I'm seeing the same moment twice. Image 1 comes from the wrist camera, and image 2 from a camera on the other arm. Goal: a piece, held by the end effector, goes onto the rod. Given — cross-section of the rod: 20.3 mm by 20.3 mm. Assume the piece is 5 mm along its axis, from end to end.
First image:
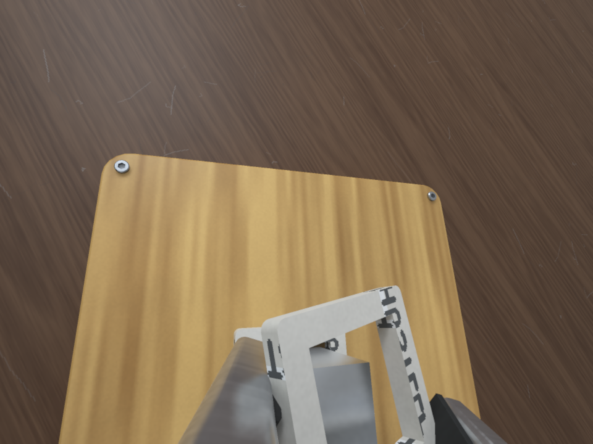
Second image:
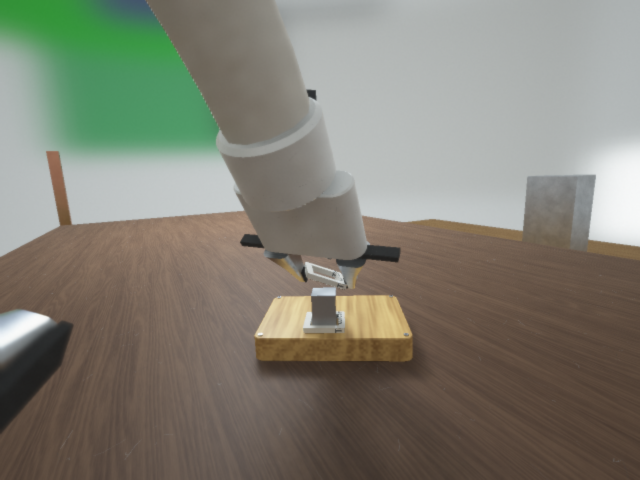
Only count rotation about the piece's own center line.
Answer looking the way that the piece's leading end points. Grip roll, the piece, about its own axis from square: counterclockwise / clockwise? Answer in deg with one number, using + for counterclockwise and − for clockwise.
+30
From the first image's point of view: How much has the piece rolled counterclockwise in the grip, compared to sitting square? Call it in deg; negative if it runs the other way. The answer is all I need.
+30
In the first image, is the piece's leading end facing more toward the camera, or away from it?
Away
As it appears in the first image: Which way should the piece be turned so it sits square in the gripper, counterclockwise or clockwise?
Clockwise
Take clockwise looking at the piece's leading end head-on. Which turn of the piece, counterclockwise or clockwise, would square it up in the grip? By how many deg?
Counterclockwise, 30°
